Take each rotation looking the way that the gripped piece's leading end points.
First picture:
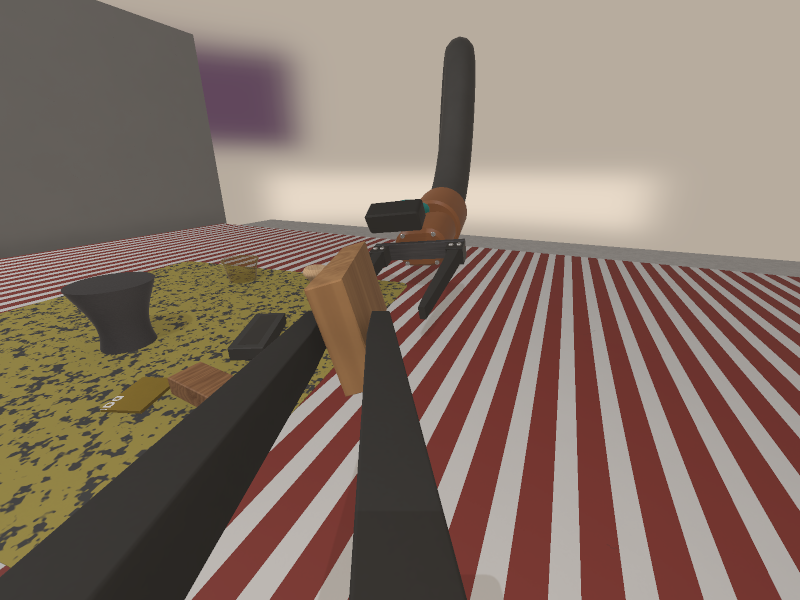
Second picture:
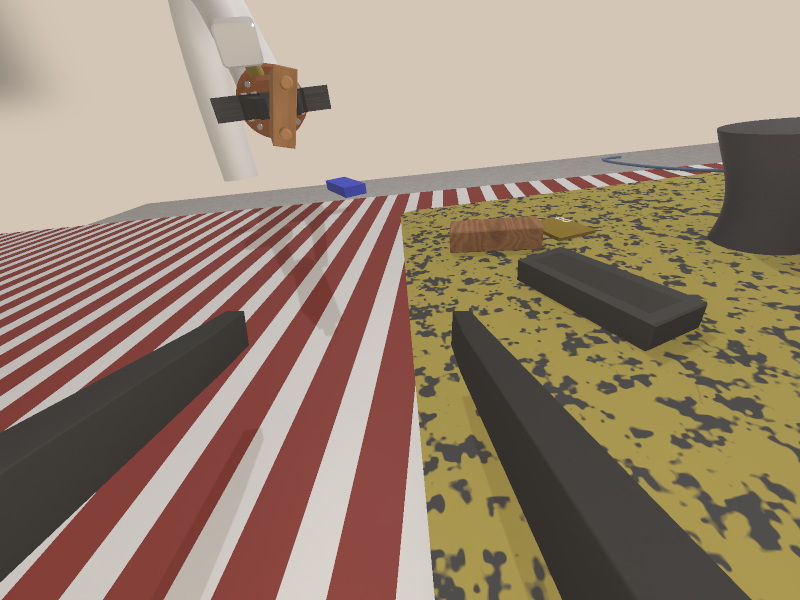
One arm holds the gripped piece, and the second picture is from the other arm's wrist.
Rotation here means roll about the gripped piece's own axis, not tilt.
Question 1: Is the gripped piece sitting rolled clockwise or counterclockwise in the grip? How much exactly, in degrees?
16° counterclockwise
